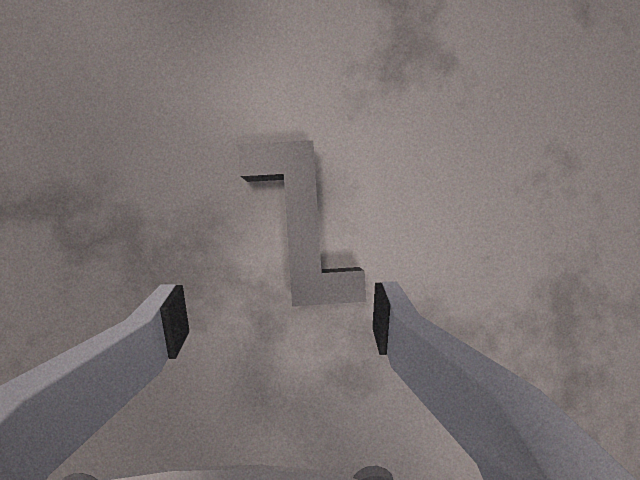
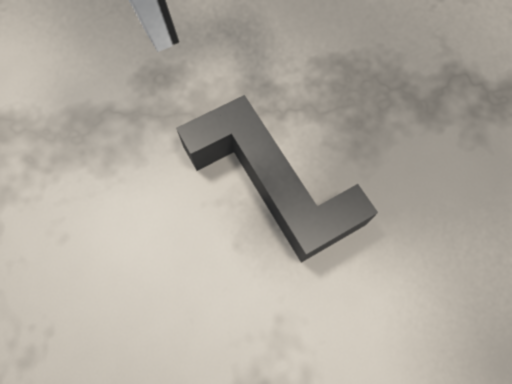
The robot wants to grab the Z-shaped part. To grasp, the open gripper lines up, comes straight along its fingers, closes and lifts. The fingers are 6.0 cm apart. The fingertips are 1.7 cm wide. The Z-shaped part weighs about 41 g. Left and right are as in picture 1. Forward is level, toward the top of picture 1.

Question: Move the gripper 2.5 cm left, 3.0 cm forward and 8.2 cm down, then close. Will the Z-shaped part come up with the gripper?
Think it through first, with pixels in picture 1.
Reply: Open fingertips: (190, 222) and (302, 221)
Their height above the table: 1.2 cm
Way in: a finger hits the Z-shaped part at (307, 244).
Answer: No

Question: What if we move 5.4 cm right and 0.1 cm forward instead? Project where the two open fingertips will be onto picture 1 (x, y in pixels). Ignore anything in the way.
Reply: (354, 306) and (536, 303)

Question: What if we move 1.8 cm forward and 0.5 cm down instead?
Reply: (191, 251) and (370, 249)

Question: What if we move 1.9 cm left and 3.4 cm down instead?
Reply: (166, 292) and (313, 290)

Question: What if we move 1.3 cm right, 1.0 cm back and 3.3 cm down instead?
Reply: (245, 317) and (391, 315)
